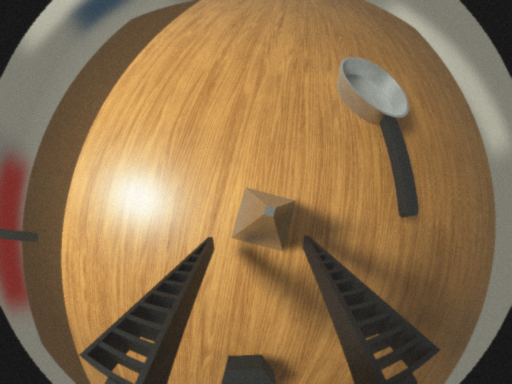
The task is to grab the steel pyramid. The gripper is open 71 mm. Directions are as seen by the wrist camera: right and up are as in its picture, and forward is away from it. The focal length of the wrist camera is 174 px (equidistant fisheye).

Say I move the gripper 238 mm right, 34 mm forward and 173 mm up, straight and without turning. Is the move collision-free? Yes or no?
No

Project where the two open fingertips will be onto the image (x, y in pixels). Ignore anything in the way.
[398, 99] and [424, 110]

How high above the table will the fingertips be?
22 mm
